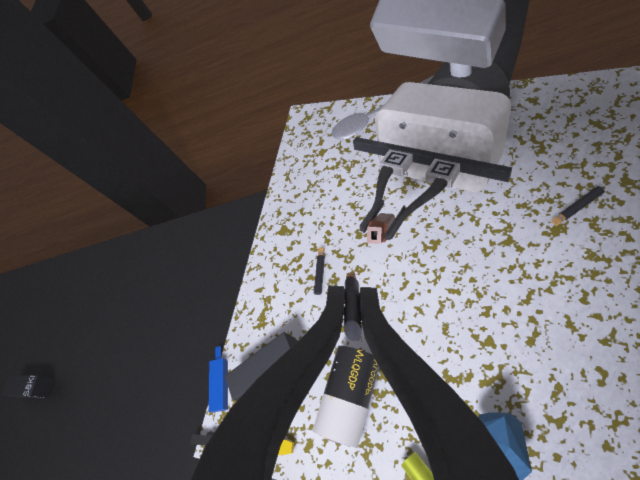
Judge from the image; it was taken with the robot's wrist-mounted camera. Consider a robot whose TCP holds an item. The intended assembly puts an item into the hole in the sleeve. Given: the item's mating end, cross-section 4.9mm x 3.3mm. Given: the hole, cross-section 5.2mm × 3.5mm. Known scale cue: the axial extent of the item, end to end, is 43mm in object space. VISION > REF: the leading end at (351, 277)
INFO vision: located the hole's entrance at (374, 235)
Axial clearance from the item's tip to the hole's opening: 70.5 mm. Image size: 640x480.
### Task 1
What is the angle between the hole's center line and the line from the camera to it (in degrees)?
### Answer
17°

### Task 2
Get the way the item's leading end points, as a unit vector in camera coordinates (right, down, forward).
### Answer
[0.07, -0.29, 0.96]

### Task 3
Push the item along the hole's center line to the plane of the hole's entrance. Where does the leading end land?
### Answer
(383, 239)

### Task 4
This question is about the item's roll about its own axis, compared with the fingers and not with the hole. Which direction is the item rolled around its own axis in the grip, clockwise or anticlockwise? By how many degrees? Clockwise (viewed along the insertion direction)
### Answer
Can't tell exactly from this view: somewhere between 10° anticlockwise and 38° anticlockwise. A closer look or another angle would help.

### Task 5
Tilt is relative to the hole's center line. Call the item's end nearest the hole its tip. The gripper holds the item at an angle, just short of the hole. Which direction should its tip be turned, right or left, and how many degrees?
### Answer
Right, 15 degrees

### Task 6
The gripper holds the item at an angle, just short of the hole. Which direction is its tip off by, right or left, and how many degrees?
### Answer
Left, 15 degrees

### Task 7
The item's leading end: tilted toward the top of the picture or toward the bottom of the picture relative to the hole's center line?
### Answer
up

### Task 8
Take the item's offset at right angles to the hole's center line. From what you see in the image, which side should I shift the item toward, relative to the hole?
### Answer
The left

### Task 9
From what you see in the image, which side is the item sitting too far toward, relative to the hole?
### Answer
The right

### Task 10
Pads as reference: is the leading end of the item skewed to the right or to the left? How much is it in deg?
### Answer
0°

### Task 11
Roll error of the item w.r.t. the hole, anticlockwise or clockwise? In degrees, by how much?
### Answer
Can't tell exactly from this view: probably between 10° anticlockwise and 37° anticlockwise. I'd look again from closer, or from another side.

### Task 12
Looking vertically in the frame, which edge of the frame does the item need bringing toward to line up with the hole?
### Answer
The top edge

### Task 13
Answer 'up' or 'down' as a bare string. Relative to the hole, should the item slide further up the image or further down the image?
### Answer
up
